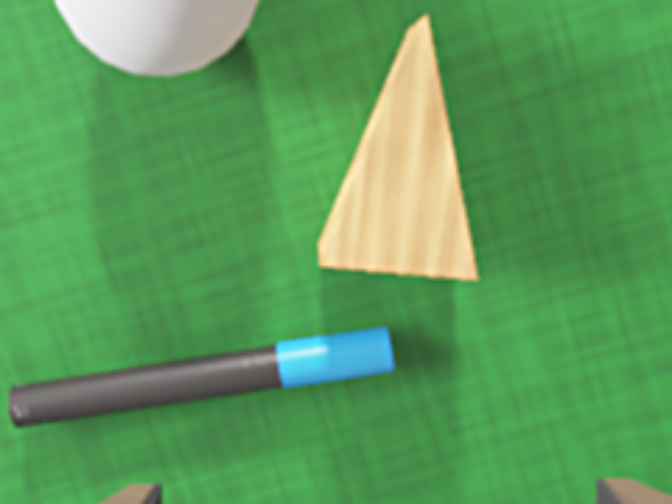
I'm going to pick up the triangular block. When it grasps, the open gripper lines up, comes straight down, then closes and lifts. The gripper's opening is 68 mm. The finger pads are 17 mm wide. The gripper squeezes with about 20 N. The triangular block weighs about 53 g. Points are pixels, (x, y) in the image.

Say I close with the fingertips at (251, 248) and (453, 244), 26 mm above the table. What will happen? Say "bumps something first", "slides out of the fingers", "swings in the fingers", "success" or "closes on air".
bumps something first
